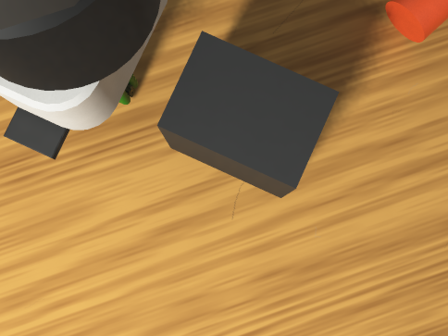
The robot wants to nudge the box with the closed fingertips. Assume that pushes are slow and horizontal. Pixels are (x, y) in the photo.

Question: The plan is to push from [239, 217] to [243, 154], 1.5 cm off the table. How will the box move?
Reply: It slides along with almost no turn.
